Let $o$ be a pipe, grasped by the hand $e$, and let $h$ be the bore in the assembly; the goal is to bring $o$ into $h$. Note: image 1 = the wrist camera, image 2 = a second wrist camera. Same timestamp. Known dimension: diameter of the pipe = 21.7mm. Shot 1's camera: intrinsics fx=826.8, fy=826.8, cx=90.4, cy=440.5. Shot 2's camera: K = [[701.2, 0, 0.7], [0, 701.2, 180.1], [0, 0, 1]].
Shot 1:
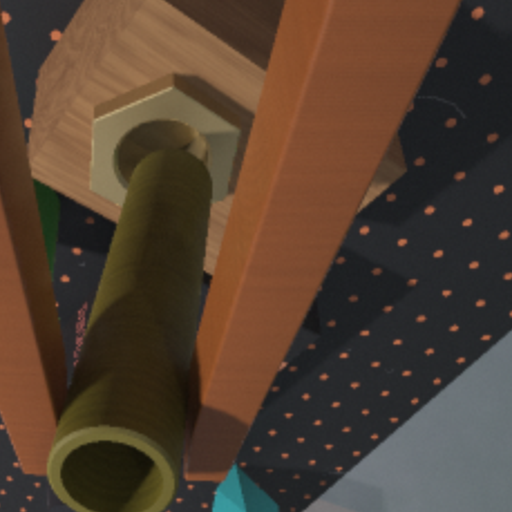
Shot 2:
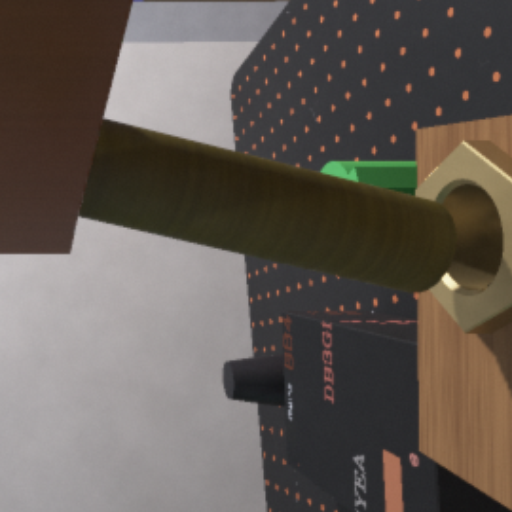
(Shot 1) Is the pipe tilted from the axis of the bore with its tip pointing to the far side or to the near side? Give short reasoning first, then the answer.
If it were straight, the pipe would be seen about 39° from end-on
It's seen about 25° from end-on
Its tail end leans 39 - 25 = 14° to the near side, so its tip points to the far side
Final answer: far side

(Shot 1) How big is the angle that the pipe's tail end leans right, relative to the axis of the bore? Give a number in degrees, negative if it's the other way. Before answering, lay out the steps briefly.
Tip at (170, 189)
50 mm back along its center line: (150, 287)
If it were straight, that would be at (171, 333)
The difference has a component of 20.3 px left
At about 4.52 px/mm, that's 20.3 / 4.52 = 4.5 mm
Its tail end leans asin(4.5 / 50) = 5° that way, so its tip points right
Final answer: -5
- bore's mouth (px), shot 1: (162, 162)
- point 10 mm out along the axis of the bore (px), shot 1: (162, 186)
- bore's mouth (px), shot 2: (462, 236)
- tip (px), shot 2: (418, 246)
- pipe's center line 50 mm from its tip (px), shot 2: (215, 197)
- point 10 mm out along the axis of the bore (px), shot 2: (418, 236)
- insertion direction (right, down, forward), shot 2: [1.00, 0.00, -0.02]
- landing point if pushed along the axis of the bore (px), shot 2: (465, 246)
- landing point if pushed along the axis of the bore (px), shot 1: (170, 163)

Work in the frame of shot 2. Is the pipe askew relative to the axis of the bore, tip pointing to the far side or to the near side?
far side
